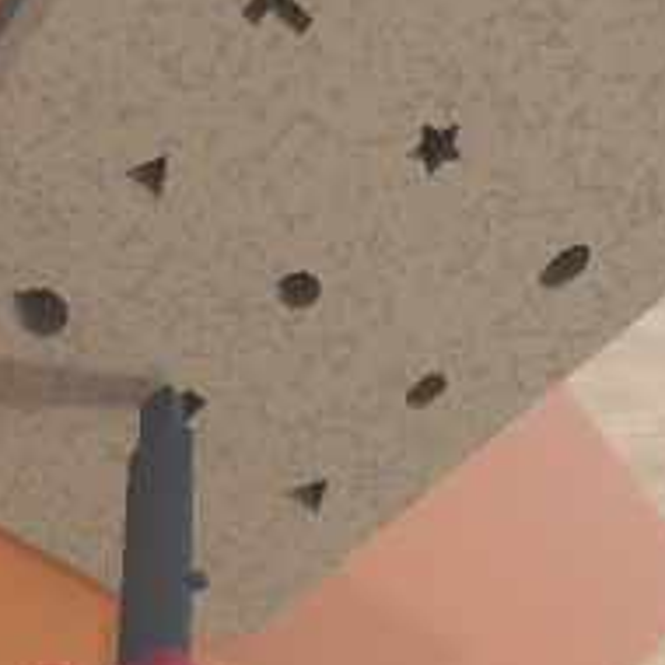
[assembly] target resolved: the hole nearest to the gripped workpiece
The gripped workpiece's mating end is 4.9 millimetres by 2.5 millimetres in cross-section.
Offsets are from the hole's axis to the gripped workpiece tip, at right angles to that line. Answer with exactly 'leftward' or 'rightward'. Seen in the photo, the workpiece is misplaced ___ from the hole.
leftward
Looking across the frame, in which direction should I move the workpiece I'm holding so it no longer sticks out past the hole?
To the right.
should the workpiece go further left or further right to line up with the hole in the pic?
further right
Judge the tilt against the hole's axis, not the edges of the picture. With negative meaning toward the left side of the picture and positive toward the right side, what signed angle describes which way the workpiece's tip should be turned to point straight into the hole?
-2°
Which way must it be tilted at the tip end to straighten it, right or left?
left
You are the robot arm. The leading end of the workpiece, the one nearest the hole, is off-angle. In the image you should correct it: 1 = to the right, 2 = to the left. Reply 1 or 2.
2
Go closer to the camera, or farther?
Farther.
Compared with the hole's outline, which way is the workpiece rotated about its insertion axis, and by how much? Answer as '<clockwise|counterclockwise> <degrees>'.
clockwise 15
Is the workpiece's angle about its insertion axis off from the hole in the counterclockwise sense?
No.
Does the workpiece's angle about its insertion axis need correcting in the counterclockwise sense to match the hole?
Yes.
